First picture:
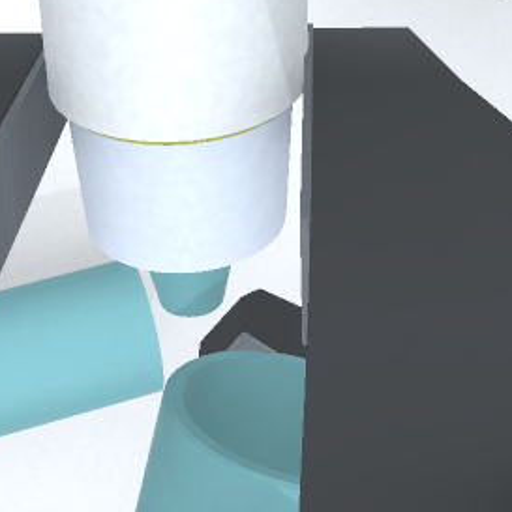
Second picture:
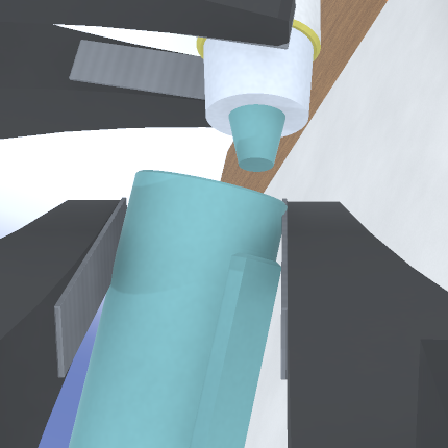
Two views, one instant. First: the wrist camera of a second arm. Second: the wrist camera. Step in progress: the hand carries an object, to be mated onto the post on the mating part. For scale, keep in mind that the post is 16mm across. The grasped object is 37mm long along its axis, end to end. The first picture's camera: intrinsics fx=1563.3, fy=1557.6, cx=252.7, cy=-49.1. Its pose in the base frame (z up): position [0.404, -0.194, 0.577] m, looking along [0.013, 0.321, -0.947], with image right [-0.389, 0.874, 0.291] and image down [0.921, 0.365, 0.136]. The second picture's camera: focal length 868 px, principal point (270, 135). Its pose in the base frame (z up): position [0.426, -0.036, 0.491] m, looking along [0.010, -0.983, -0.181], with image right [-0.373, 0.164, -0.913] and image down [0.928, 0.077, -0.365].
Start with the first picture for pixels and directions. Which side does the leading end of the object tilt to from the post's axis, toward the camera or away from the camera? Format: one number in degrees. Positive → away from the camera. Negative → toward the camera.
11

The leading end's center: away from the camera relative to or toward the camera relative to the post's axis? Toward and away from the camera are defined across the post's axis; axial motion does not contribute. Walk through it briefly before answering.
The first picture: leading end at (294, 414), post at (191, 297)
The second picture: leading end at (212, 188), post at (256, 164)
Let g be the gap along the axis, d the offset away from the first picture's camera, and s the offset to the right in the first picture
s ≈ 7.1 mm
In the first picture it looks 8.8 mm out along the axis: 0.81 g - 0.58 d + 0.02 s = 8.8
In the second picture it looks -5.4 mm across the axis (right is positive): 1.0 d + 0.03 s = -5.4
Solving: g = 6.7 mm, d = -5.6 mm
Final answer: Toward

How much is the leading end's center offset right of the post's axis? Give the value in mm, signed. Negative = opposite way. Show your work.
Leading end at (294, 414), post at (191, 297)
Gap along the axis ≈ 6.6 mm
Pushed straight on, it lands at (292, 340)
Its miss has a component of 98.6 px right
Scale that way ≈ 13.8 px/mm
Offset = 98.6 / 13.8 = 7.1 mm
Final answer: 7.1

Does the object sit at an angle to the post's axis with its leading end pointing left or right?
Right
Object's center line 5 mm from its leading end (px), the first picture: (279, 475)
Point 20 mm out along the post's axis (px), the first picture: (204, 506)
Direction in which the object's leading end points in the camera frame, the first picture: [0.22, -0.95, -0.20]
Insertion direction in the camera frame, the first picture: [-0.03, -0.92, -0.40]
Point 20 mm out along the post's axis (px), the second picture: (253, 310)
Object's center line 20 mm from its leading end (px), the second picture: (175, 349)
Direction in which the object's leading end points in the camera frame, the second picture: [0.21, -0.96, 0.18]
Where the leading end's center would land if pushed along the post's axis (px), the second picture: (214, 141)

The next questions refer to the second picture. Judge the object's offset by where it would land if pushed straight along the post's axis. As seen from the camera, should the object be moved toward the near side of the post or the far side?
far

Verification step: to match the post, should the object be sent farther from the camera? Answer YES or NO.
YES
